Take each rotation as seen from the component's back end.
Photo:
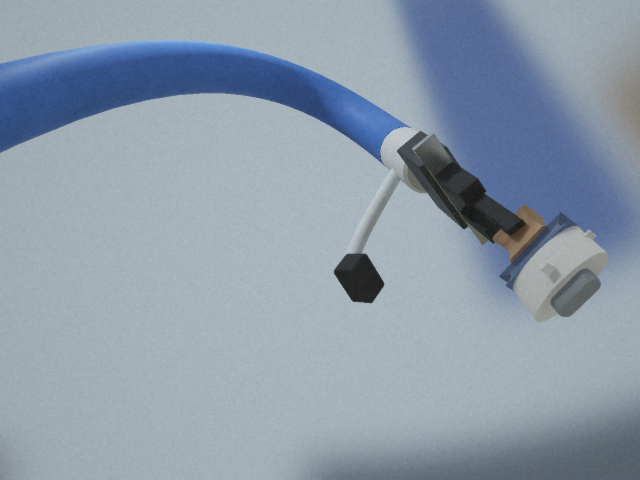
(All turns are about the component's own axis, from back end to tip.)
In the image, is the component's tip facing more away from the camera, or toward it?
toward
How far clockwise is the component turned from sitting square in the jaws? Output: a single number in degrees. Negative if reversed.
16
